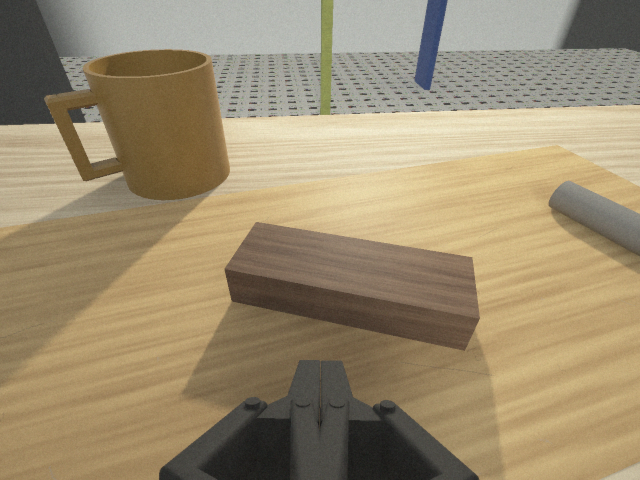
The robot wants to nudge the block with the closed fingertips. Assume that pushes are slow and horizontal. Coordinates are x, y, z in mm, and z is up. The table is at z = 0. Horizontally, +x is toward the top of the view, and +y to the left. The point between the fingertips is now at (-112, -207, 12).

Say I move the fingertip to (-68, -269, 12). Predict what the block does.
It slides, and turns counterclockwise by about 20° (seen from above).
